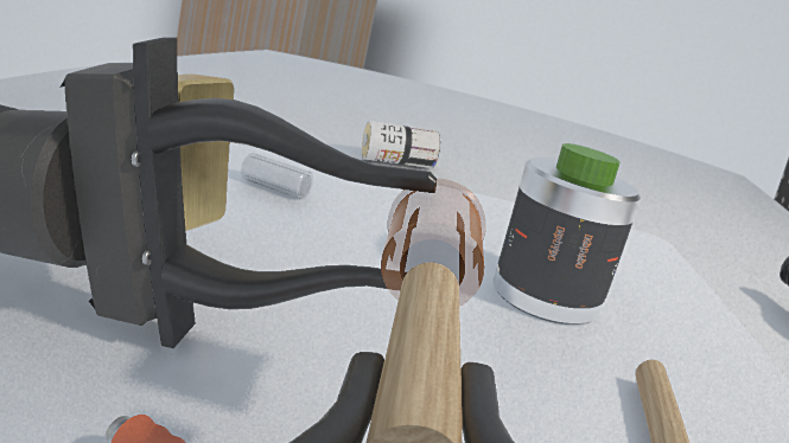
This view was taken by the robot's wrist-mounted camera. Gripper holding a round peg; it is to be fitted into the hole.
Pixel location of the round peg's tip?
[430, 289]
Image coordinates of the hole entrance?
[432, 269]
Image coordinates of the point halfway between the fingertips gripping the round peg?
[422, 366]
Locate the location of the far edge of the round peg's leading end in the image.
[427, 315]
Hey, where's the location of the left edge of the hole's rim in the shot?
[399, 266]
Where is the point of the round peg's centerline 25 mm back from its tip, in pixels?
[425, 334]
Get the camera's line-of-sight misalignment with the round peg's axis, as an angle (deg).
21
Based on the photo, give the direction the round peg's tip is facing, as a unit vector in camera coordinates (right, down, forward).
[0.05, -0.30, 0.95]
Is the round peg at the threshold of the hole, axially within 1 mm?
no
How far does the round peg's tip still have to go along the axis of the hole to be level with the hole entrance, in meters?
0.0113 m
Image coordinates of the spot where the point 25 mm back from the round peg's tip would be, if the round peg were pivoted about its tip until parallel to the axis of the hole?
[424, 347]
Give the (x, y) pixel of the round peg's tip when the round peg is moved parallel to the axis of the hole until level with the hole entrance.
[432, 268]
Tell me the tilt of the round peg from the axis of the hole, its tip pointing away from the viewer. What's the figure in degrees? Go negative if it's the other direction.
7
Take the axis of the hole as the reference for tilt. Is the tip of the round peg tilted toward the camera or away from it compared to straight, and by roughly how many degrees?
Away from the camera, 7°
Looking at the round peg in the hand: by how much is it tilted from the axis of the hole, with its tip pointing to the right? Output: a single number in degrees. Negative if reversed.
0
